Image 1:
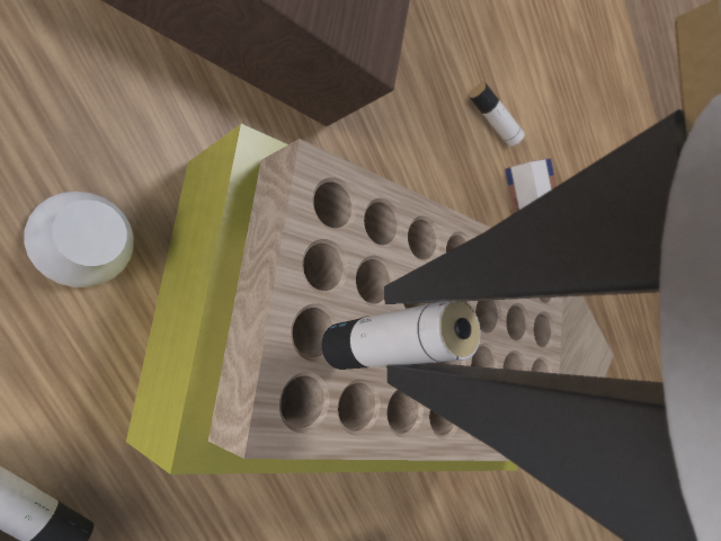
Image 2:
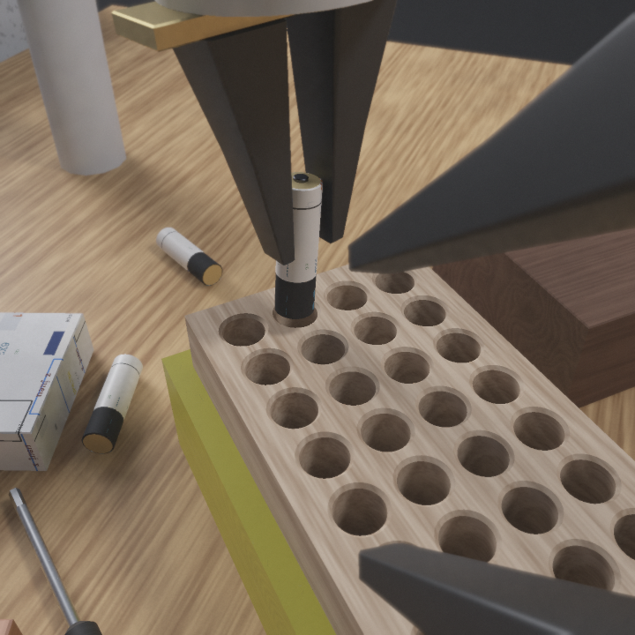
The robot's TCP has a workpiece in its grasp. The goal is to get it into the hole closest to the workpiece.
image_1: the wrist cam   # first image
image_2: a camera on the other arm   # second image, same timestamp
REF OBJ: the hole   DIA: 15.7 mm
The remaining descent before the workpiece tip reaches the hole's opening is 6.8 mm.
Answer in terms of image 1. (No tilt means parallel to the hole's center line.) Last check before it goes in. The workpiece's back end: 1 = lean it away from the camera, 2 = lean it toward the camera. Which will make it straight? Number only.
1

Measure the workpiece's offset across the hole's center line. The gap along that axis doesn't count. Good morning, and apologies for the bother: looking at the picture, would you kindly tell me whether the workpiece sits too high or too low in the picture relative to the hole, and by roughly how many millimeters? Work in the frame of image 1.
Too low, by 3.9 mm

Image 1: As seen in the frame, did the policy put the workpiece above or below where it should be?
Below

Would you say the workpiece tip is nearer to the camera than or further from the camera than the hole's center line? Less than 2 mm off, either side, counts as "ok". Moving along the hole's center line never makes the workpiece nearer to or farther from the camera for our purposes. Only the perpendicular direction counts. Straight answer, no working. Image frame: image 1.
Further

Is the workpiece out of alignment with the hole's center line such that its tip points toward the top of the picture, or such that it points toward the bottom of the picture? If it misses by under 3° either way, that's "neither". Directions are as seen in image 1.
Down

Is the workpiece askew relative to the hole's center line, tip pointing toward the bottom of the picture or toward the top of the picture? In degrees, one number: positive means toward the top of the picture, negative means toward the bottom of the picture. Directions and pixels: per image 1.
-7
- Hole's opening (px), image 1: [315, 332]
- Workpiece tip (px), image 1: [340, 346]
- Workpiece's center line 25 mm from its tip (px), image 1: [391, 338]
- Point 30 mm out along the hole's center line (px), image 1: [377, 334]
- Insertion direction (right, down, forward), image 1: [-0.62, 0.08, 0.78]
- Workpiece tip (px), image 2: [294, 308]
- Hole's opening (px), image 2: [296, 311]
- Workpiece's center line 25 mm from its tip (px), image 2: [297, 248]
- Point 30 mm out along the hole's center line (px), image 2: [294, 245]
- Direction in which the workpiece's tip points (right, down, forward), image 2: [-0.06, 0.82, 0.57]
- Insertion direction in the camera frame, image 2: [0.01, 0.76, 0.65]
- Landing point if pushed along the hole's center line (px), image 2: [294, 322]
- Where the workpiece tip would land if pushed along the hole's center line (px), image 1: [328, 345]
